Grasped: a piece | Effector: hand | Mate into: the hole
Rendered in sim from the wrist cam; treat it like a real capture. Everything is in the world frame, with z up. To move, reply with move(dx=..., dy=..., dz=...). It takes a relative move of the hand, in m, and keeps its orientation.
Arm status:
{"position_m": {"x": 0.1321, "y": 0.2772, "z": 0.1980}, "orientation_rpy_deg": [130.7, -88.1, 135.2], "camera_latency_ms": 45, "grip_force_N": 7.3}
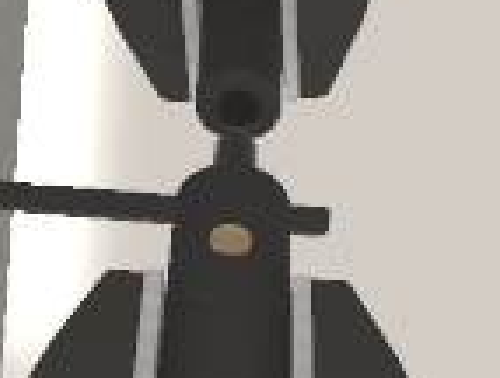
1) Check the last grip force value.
7.3 N
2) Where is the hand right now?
{"x": 0.1321, "y": 0.2772, "z": 0.1980}
